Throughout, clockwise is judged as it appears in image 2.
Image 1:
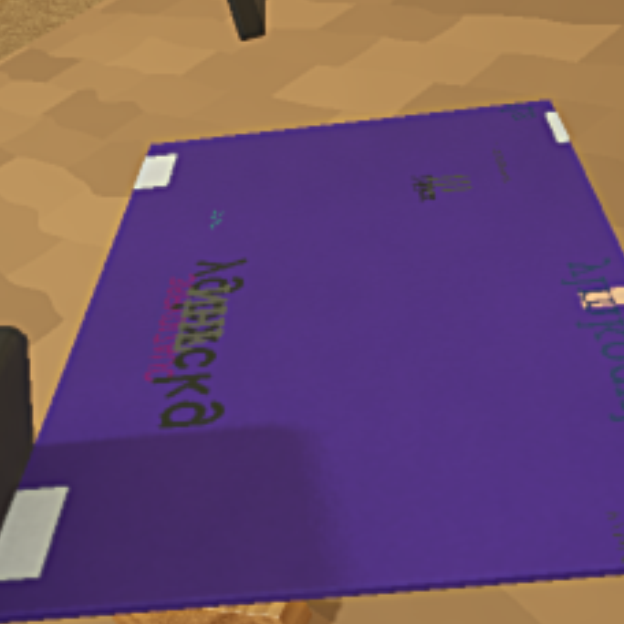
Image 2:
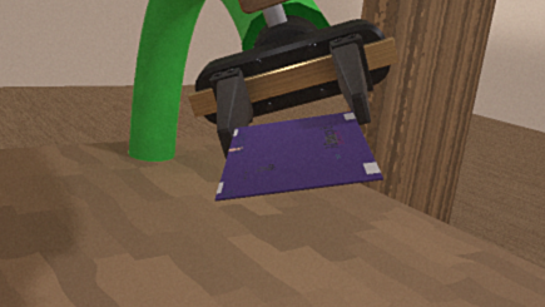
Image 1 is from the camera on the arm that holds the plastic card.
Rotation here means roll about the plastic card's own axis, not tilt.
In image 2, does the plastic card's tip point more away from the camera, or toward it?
toward

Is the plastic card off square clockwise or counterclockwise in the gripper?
clockwise

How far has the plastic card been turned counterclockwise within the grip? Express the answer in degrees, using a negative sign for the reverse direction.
-7
